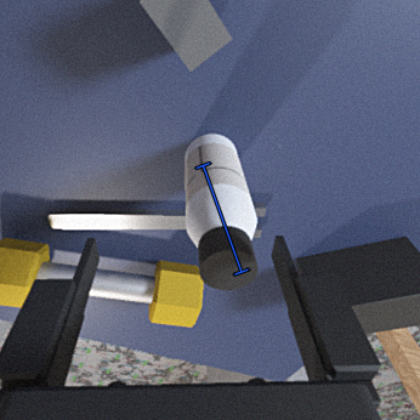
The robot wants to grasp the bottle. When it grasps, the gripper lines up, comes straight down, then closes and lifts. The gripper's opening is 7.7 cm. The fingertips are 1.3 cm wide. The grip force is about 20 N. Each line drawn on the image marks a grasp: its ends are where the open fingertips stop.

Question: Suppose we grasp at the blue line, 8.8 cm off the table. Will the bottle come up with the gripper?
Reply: Yes.
